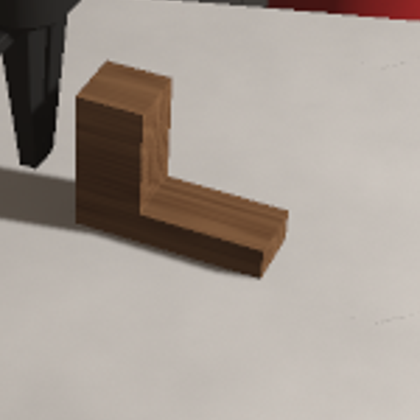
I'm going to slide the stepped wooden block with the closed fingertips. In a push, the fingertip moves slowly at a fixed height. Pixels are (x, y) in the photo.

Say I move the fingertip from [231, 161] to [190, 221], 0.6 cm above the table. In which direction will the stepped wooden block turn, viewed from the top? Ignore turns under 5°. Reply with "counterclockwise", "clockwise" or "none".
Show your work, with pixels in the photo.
In the photo, it goes mostly down.
The center of mass is at [149, 174]. Projected to the push's height, it's at [148, 207].
The push's line passes right of the center of mass.
Pushing down, right of the center of mass, turns it clockwise.
Answer: clockwise
